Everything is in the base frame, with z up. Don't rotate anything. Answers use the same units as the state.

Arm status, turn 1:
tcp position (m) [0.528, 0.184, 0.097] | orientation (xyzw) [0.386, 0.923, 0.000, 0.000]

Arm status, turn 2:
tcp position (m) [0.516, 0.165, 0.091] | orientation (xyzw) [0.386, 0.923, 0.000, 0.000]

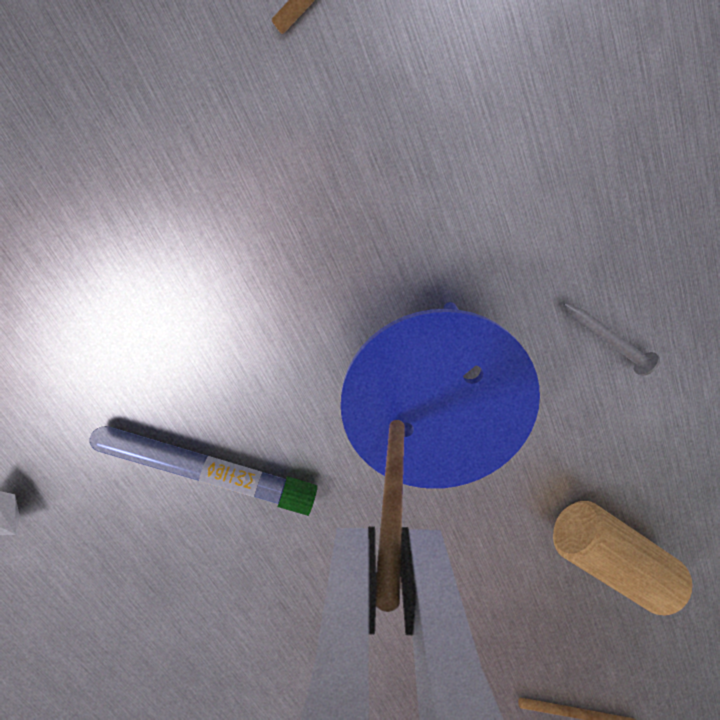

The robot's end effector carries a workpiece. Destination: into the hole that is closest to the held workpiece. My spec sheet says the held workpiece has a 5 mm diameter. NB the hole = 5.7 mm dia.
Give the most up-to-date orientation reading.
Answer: [0.386, 0.923, 0.000, 0.000]

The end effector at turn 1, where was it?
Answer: [0.528, 0.184, 0.097]

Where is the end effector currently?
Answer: [0.516, 0.165, 0.091]
